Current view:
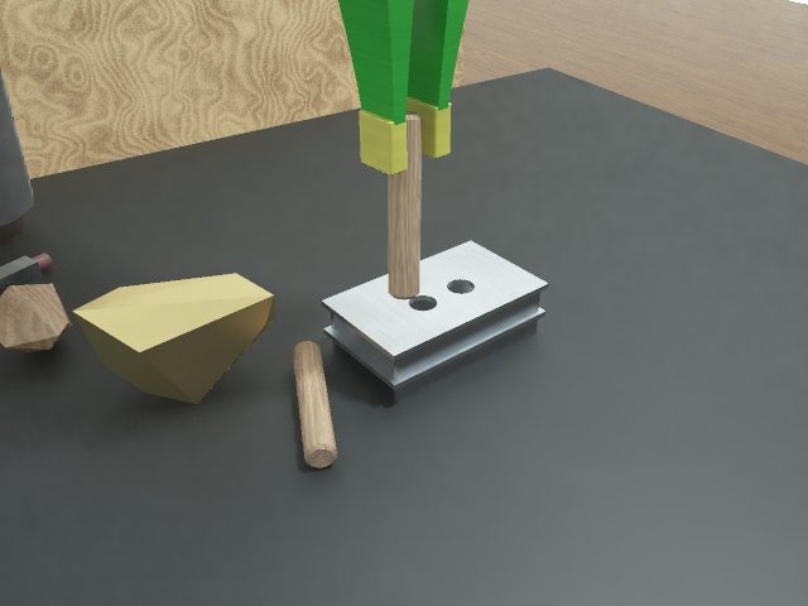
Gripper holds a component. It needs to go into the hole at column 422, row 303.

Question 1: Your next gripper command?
Tilt the component's rear end 11.1 degrees to the near side, pivoting on its bottom. Shift the component 9 mm right and 35 mm to the far side. Then slide it straight in.
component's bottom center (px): (403, 295)
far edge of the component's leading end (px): (403, 291)
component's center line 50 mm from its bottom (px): (404, 184)
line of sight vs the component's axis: 68.9 degrees
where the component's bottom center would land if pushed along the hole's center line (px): (404, 344)
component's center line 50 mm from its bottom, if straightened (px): (402, 192)
